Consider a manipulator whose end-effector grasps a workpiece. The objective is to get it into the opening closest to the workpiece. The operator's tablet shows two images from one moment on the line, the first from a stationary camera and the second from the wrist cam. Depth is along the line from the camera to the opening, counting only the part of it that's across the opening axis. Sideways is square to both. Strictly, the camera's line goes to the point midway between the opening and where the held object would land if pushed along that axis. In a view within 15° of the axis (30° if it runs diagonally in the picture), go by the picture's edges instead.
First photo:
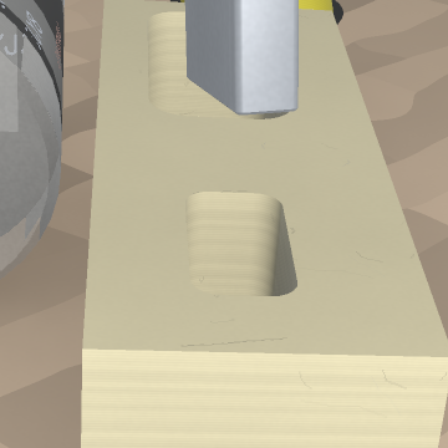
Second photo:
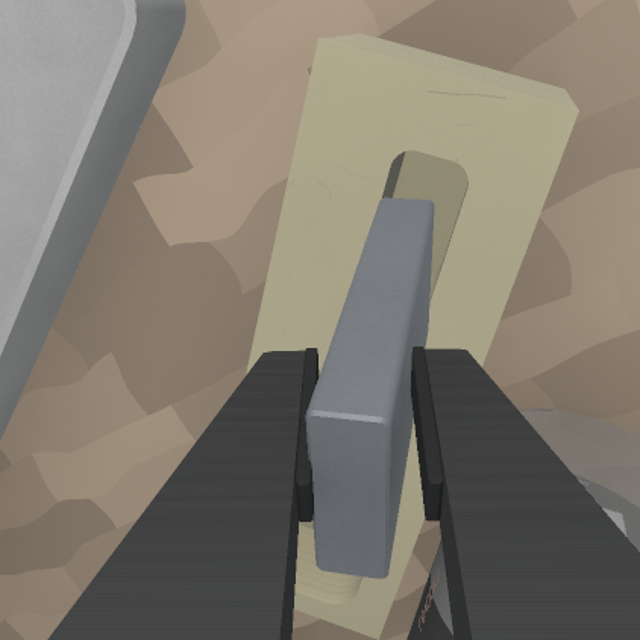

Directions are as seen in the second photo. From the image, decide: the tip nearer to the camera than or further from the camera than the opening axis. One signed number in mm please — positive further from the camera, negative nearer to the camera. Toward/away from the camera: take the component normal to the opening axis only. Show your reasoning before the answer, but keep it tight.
The second photo: tip at (405, 267), opening at (411, 235)
The first photo: tip at (239, 94), opening at (238, 240)
Let g be the gap along the axis, d the offset away from the second photo's camera, and s the offset to the right in the second photo
s ≈ 1.4 mm
In the second photo it looks 5.3 mm out along the axis: 0.29 g + 0.96 d - 0.02 s = 5.3
In the first photo it looks 19.9 mm out along the axis: 0.88 g + 0.47 d + 0.01 s = 19.9
Solving: g = 23.4 mm, d = -1.5 mm
So: -1.5

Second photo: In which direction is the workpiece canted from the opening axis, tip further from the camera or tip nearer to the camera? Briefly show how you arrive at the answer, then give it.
Tip at (405, 267)
50 mm back along its center line: (353, 486)
If it were straight, that would be at (342, 413)
The difference has a component of 67.0 px further from the camera
At about 7.74 px/mm, that's 67.0 / 7.74 = 8.7 mm
Its rear end leans asin(8.7 / 50) = 10° that way, so its tip points nearer to the camera
So: Nearer

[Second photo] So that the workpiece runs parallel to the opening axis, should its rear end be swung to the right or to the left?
Left

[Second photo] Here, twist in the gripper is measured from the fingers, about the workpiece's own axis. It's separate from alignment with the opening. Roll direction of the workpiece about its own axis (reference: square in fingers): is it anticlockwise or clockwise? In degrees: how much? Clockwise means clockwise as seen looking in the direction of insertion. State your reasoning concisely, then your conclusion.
Across its tip, its midline runs from (379, 266) to (431, 269)
Square in the fingers, that would run from (379, 266) to (431, 269)
So it's rolled about 0°
So: 0 deg

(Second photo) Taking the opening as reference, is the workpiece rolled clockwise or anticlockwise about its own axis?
Anticlockwise

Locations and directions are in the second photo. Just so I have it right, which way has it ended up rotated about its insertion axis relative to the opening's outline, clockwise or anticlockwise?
Anticlockwise
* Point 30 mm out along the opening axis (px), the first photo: (254, 45)
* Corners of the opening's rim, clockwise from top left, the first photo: (184, 190), (280, 194), (300, 297), (190, 294)
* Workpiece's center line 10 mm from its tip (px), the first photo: (239, 20)
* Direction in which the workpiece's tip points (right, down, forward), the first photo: [0.00, 0.94, 0.35]
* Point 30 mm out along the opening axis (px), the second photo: (387, 285)
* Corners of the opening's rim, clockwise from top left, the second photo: (396, 145), (474, 167), (425, 317), (354, 295)
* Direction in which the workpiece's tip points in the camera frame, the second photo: [0.20, -0.57, 0.80]
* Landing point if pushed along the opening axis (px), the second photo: (421, 230)
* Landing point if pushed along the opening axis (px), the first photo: (228, 244)
